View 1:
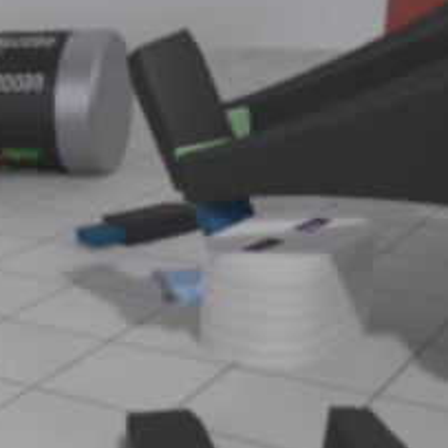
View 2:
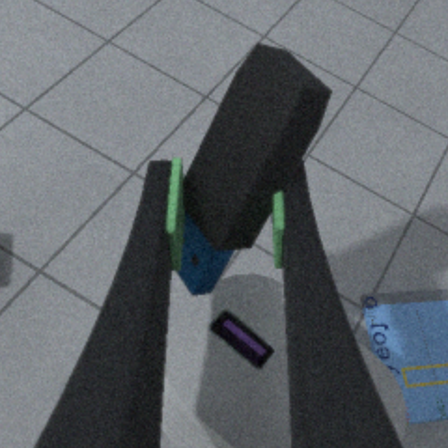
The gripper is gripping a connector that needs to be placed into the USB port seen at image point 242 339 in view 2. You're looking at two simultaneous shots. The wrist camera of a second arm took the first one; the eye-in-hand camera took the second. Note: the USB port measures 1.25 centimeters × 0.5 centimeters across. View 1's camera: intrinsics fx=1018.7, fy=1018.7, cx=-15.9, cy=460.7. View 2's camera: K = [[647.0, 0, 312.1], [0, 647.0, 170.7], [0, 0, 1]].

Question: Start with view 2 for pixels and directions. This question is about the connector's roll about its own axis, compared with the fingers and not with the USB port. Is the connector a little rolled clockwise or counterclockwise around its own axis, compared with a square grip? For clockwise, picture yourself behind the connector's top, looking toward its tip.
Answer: Counterclockwise

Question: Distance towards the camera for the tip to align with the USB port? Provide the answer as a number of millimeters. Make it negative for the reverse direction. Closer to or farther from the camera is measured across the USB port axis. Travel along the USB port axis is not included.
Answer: 6.2

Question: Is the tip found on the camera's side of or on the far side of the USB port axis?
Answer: Far side

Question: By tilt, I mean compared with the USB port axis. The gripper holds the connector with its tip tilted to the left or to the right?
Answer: The tip is tilted to the left.

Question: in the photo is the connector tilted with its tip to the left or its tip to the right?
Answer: left

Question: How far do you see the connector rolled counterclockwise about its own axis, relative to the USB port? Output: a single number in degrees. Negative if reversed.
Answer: -23.9

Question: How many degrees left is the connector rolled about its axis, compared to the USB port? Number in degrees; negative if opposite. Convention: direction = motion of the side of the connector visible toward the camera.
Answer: 23.9

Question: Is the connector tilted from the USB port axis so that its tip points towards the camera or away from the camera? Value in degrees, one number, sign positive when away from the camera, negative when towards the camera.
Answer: -26.7

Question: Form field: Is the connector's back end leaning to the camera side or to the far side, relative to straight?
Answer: The back end leans 26.7° to the far side.

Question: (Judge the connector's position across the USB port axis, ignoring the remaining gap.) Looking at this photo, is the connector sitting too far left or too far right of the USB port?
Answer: It's sitting too far left.
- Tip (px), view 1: (230, 227)
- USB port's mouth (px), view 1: (263, 245)
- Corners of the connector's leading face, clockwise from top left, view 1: (204, 238), (212, 234), (257, 215), (247, 219)
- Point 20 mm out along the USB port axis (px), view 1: (269, 161)
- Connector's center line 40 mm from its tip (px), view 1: (163, 61)
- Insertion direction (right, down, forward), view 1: [0.06, 0.88, 0.47]
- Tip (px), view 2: (186, 272)
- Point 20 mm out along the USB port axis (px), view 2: (261, 293)
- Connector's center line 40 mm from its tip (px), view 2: (282, 89)
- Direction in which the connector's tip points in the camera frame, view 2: [-0.46, 0.80, 0.39]
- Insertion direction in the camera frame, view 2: [-0.24, 0.59, 0.77]
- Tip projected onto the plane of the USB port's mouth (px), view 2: (182, 292)
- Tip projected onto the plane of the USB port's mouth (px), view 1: (228, 261)

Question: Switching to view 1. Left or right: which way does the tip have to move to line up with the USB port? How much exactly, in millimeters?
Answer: Right, 7.8 mm
